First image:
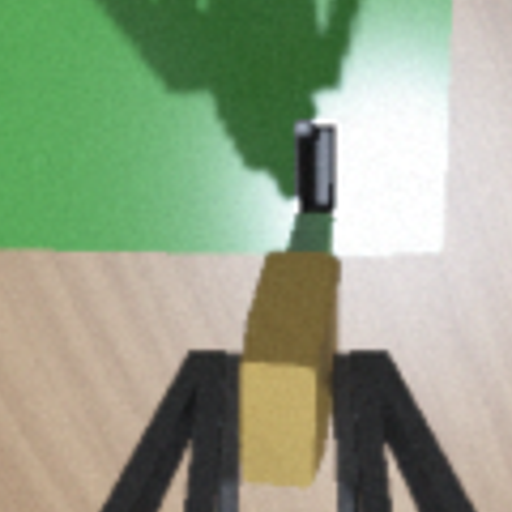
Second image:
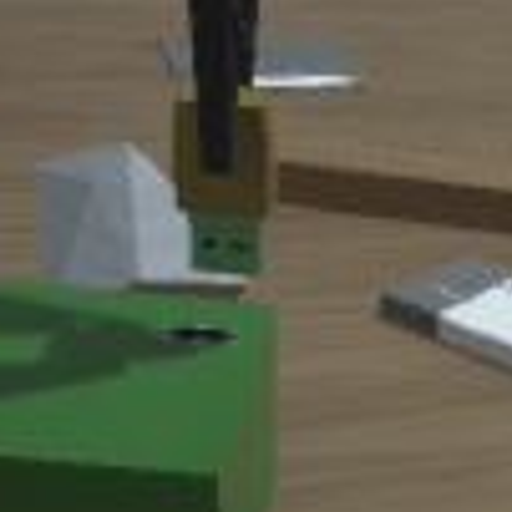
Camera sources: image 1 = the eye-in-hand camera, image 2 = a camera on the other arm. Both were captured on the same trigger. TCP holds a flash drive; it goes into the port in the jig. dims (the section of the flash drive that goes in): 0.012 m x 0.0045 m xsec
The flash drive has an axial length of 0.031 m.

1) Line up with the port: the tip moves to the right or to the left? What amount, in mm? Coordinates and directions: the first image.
0.7 mm right
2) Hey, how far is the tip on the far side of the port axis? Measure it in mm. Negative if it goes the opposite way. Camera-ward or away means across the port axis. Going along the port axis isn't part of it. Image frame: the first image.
4.9
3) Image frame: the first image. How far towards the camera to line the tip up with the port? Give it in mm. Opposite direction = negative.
4.9
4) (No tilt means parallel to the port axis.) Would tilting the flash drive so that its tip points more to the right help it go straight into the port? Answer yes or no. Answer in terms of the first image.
no
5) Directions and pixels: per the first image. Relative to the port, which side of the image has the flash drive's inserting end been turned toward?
Right
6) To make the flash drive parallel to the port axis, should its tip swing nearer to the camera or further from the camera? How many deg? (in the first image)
0 deg
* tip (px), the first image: (315, 259)
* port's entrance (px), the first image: (316, 170)
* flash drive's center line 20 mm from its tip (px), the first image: (293, 358)
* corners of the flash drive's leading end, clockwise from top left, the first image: (295, 211), (336, 213), (334, 306), (295, 303)
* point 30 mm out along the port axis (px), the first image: (323, 298)
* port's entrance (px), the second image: (201, 334)
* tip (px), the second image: (227, 268)
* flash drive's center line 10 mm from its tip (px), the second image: (226, 216)
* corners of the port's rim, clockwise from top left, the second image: (169, 326), (237, 332), (233, 343), (164, 337)
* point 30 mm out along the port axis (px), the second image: (197, 171)
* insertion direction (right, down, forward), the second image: [-0.07, 0.82, 0.57]
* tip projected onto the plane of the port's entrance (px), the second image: (228, 338)
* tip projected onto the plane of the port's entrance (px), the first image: (313, 206)
